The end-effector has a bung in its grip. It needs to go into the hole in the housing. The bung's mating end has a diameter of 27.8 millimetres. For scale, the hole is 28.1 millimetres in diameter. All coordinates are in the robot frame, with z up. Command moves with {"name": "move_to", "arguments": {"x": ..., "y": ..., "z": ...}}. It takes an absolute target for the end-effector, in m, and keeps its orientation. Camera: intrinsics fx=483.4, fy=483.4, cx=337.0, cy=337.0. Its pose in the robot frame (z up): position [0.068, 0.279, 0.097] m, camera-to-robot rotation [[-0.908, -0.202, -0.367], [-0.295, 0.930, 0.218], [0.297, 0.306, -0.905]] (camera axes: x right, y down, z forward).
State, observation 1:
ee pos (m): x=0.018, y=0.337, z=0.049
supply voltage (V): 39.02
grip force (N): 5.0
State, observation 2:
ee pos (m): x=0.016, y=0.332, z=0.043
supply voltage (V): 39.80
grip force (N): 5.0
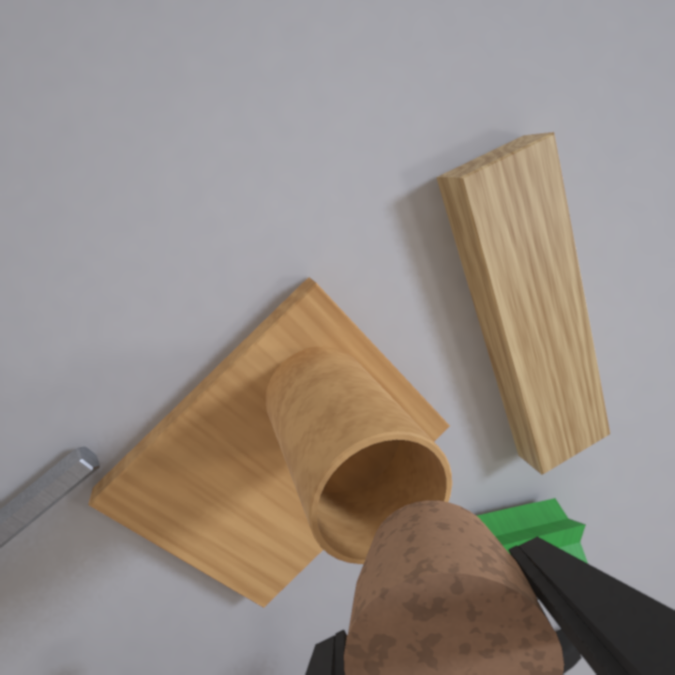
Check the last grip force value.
5.0 N
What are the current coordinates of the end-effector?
x=0.016, y=0.332, z=0.043
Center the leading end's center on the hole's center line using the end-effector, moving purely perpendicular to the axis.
{"name": "move_to", "arguments": {"x": 0.022, "y": 0.329, "z": 0.043}}
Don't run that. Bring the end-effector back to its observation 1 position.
{"name": "move_to", "arguments": {"x": 0.018, "y": 0.337, "z": 0.049}}
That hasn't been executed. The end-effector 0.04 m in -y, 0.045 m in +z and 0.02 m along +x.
{"name": "move_to", "arguments": {"x": 0.036, "y": 0.292, "z": 0.088}}
